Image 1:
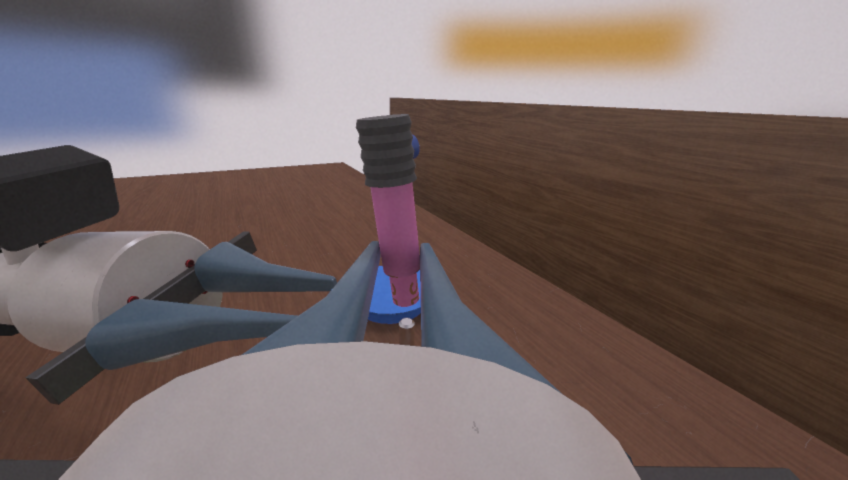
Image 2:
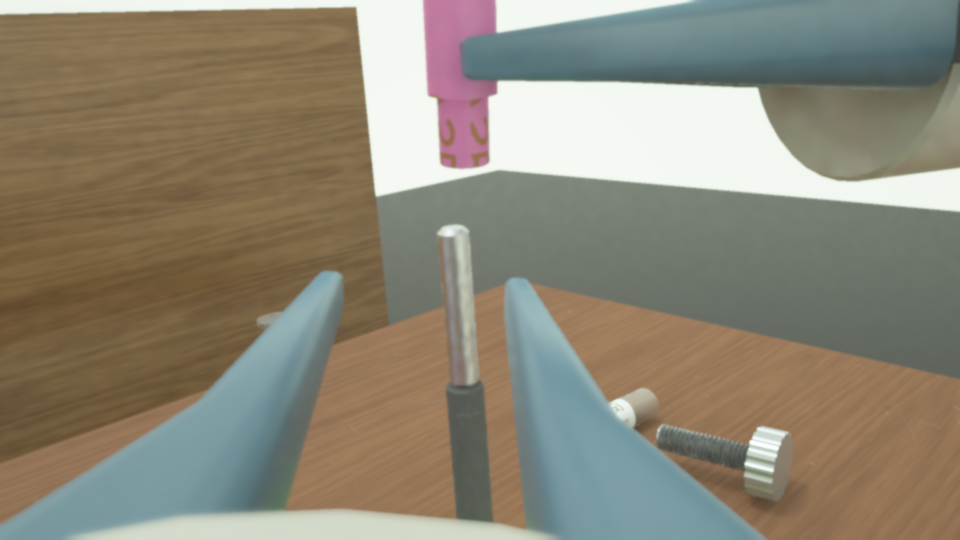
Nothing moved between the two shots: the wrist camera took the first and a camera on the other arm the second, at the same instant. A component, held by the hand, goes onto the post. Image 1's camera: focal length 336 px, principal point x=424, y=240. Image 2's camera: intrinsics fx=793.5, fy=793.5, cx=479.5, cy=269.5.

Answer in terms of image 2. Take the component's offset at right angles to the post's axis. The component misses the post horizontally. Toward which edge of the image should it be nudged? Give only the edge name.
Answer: left
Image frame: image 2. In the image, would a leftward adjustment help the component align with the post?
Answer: Yes
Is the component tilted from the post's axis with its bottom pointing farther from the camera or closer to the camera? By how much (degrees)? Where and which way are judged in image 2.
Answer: farther, 6.0°
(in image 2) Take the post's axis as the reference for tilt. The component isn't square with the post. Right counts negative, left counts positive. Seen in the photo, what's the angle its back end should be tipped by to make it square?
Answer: 2.0°
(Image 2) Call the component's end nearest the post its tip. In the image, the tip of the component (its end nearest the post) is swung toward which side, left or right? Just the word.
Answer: left
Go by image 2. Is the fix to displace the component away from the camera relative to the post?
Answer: No
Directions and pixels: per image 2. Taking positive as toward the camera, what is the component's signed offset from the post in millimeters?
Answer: -1 mm
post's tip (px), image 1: x=406, y=321
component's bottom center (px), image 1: x=406, y=299
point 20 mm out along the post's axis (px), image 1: x=406, y=281
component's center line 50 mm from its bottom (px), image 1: x=390, y=179
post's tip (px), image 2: x=452, y=227
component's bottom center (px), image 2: x=464, y=163
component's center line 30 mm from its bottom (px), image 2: x=460, y=16
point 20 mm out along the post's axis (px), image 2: x=445, y=135
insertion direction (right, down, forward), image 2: [0.06, 0.96, 0.27]
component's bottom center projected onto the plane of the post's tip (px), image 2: x=469, y=225
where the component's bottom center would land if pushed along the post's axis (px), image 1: x=406, y=326
